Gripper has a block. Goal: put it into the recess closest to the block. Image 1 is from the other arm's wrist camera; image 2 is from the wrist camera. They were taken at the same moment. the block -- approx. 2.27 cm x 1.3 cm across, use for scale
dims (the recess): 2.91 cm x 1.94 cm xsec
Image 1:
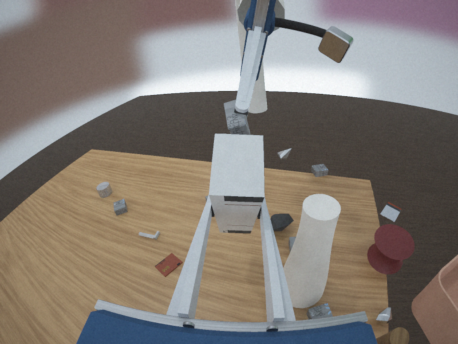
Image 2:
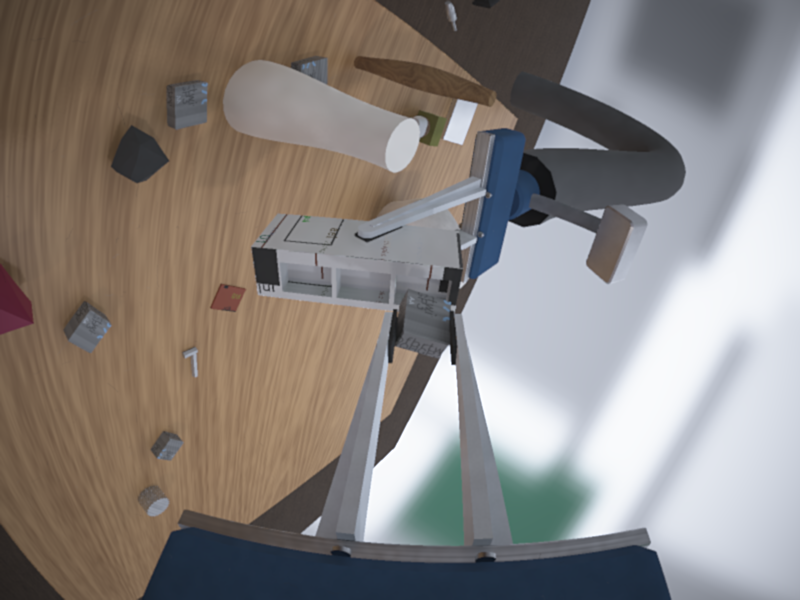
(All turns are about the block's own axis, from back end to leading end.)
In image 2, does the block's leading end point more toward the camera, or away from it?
away
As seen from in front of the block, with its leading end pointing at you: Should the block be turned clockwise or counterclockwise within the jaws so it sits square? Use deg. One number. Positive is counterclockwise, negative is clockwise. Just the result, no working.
-21
